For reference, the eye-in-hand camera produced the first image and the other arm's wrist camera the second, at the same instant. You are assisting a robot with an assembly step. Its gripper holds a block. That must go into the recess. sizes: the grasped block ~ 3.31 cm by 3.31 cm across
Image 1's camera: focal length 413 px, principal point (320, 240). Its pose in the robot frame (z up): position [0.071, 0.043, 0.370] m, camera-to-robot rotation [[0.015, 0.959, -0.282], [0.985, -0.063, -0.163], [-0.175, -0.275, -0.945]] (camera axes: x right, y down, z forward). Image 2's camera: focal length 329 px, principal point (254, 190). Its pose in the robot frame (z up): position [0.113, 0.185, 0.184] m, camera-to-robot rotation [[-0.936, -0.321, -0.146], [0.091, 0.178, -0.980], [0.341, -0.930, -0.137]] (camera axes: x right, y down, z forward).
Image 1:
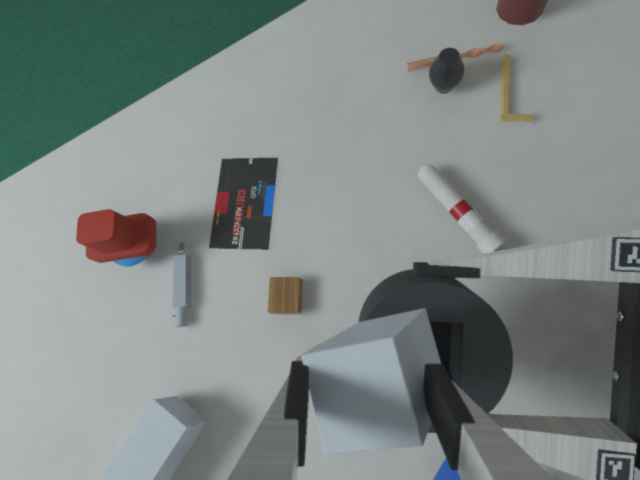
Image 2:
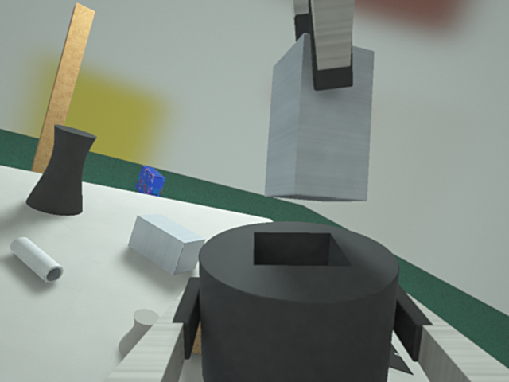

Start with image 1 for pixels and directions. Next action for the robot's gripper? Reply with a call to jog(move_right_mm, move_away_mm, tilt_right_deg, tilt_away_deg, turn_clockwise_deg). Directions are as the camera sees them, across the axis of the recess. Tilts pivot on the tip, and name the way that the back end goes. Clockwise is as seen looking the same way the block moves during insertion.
jog(10.6, 11.7, 14, 8, 18)
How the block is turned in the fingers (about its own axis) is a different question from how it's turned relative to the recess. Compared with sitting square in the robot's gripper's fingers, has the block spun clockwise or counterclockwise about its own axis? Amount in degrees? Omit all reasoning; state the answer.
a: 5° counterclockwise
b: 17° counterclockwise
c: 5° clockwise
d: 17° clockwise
b
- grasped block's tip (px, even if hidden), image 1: (400, 350)
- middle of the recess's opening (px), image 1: (425, 356)
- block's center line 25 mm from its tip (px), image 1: (387, 365)
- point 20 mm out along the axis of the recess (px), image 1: (430, 371)
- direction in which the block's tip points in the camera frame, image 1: [0.39, 0.01, 0.92]
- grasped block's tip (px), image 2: (311, 198)
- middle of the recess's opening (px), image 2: (296, 246)
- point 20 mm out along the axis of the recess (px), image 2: (298, 199)
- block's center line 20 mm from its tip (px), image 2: (314, 154)
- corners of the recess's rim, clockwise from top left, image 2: (253, 232), (330, 232), (352, 266), (253, 265)
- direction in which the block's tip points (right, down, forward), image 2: [-0.07, 1.00, -0.06]
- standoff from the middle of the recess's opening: 17.2 mm
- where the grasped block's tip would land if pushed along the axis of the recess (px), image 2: (310, 235)
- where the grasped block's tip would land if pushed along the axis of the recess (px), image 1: (397, 339)
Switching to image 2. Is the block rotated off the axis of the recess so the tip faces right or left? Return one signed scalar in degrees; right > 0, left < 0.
-1
